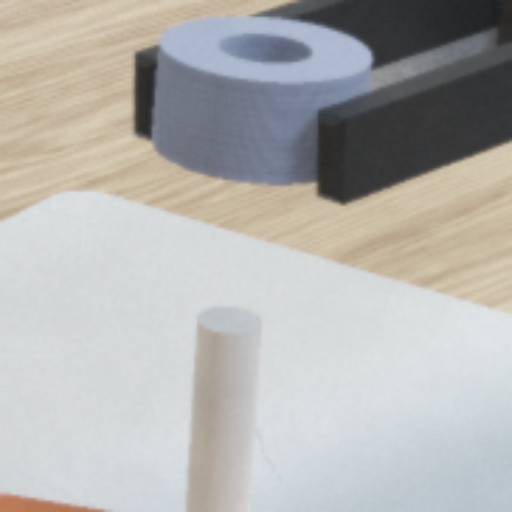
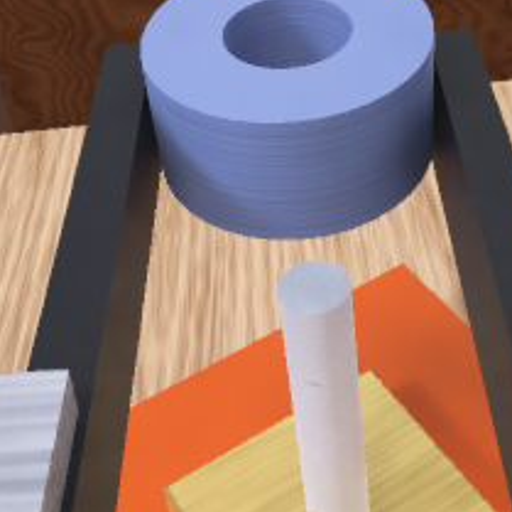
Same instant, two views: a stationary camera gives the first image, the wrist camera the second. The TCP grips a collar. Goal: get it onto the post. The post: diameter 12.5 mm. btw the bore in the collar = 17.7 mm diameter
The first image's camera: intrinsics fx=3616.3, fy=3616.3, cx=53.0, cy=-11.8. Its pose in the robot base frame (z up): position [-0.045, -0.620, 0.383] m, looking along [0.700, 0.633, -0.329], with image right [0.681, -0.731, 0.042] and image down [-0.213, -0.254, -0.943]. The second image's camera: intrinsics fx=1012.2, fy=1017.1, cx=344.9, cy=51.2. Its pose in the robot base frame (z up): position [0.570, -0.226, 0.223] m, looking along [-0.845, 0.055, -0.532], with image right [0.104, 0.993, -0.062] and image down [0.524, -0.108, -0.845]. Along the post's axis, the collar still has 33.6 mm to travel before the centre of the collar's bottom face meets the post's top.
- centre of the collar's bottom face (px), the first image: (256, 149)
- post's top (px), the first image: (229, 319)
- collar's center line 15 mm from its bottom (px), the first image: (263, 73)
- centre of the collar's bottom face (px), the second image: (297, 143)
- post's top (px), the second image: (314, 286)
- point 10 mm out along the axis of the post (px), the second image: (309, 241)
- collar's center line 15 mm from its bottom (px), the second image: (290, 59)
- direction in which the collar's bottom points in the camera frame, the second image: [0.05, 0.82, 0.57]
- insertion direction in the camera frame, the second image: [0.06, 0.84, 0.53]
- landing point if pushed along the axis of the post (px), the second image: (315, 307)
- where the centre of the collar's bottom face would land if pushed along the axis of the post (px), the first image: (246, 313)
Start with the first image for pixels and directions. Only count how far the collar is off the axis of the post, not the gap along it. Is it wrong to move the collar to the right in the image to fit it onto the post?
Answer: Yes
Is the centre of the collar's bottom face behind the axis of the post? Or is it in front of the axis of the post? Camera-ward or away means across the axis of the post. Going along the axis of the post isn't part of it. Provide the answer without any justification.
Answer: behind
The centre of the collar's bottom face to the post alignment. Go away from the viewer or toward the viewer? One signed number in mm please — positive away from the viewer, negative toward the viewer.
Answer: -3.7
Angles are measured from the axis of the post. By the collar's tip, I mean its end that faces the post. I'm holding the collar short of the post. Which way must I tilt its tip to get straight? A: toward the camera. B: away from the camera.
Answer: B
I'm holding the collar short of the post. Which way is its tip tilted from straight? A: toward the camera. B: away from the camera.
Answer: A
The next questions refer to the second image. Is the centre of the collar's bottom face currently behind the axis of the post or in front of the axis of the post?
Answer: in front
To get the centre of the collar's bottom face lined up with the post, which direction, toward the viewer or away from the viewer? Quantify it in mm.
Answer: away, 4.8 mm
